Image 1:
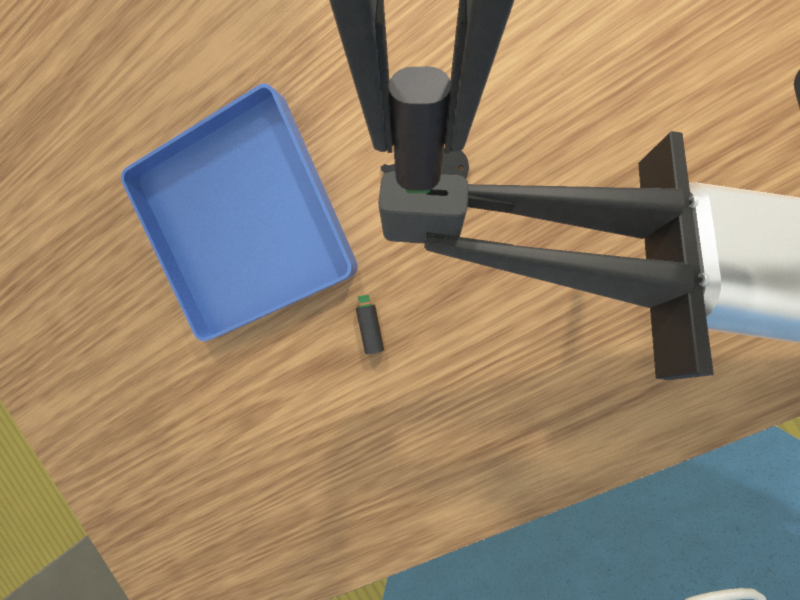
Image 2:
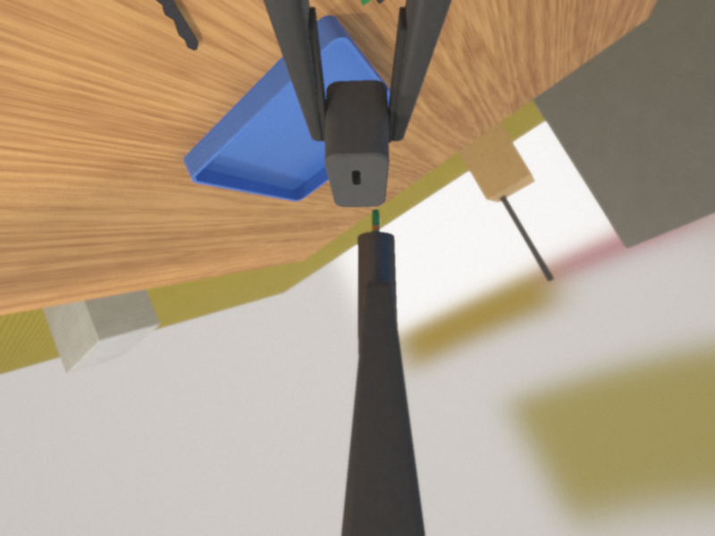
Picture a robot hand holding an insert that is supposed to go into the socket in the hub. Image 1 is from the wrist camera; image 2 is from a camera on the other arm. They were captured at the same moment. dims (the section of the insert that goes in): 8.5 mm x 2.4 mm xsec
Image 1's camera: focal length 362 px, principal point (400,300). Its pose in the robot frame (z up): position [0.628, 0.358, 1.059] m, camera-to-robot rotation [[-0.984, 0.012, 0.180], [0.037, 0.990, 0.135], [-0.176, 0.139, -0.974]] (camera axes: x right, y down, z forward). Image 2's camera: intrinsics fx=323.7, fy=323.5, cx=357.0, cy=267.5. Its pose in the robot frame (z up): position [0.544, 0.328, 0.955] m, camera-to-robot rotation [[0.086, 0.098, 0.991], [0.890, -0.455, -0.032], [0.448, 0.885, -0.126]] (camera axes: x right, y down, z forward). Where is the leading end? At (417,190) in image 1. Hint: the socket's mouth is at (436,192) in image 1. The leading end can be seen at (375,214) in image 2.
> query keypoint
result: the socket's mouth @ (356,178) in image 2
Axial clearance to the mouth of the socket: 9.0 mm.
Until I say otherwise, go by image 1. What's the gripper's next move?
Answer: Roll the insert 4 degrees clockwise, as seen from its back end. Shift the insert 7 mm right and 6 mm to the far side. Then guide it straight in.
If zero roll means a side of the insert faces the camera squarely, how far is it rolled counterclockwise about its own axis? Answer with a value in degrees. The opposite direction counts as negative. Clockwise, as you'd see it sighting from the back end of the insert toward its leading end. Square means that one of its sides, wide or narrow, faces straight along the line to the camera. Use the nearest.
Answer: 0
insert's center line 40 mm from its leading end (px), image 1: (419,93)
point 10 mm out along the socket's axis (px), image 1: (438,175)
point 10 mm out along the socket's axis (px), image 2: (356,208)
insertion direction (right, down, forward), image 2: [0.00, -0.97, 0.24]
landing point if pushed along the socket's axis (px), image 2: (375,188)
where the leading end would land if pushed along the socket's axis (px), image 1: (417,204)
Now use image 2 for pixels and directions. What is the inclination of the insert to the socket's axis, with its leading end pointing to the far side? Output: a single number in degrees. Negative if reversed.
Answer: 0
